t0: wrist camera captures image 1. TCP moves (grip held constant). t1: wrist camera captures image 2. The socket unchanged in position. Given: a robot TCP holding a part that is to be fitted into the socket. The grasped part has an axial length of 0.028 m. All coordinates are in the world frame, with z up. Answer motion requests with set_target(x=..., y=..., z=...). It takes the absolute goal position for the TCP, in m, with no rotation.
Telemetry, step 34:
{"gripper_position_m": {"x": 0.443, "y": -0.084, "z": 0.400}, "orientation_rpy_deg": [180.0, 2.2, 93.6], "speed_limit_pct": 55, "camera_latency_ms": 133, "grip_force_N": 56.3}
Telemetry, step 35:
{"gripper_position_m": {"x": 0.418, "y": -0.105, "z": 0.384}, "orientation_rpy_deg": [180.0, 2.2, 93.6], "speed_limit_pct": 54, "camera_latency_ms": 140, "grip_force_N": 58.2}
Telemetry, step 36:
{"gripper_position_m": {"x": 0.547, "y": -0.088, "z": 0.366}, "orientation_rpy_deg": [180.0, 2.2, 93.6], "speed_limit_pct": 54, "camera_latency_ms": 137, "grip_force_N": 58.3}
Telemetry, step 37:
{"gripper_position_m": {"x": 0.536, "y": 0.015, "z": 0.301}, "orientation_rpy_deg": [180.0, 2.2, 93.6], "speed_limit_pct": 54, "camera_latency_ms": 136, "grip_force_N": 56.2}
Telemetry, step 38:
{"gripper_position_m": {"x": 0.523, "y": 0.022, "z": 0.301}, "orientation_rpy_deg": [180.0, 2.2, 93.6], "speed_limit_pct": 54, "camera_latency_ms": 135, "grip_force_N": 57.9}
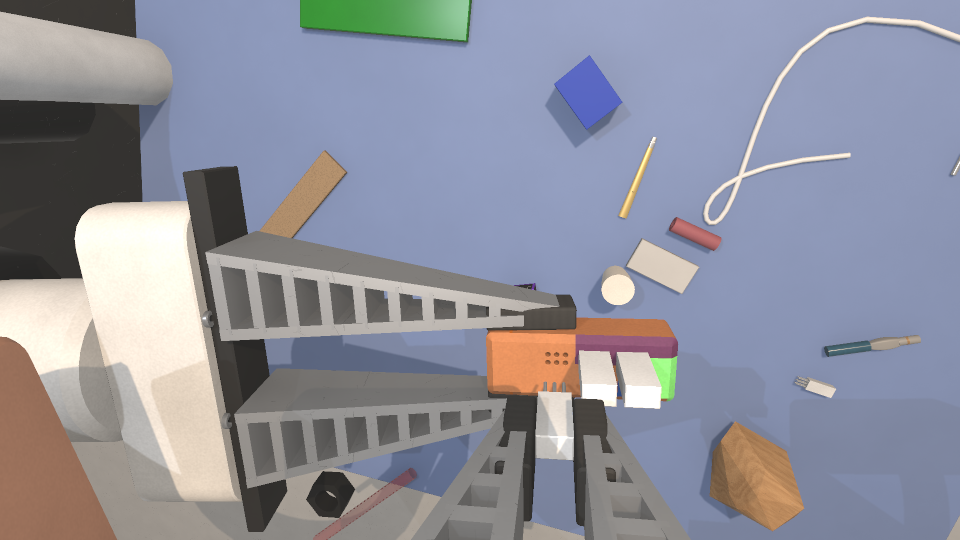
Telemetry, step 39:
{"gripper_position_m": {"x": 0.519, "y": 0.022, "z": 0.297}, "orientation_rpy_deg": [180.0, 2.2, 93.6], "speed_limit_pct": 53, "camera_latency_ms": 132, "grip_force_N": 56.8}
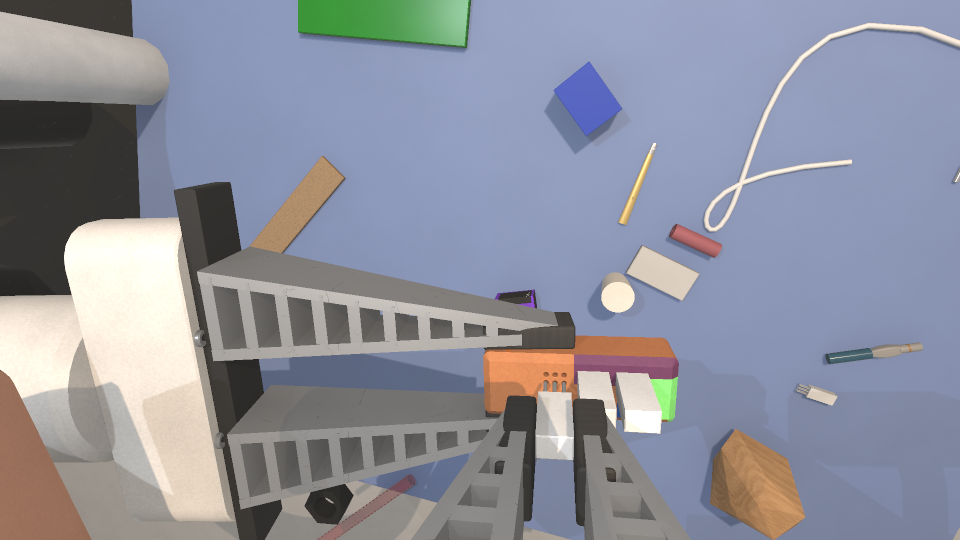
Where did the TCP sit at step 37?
{"x": 0.536, "y": 0.015, "z": 0.301}
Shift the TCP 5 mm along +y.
set_target(x=0.519, y=0.027, z=0.297)
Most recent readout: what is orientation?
[180.0, 2.2, 93.6]
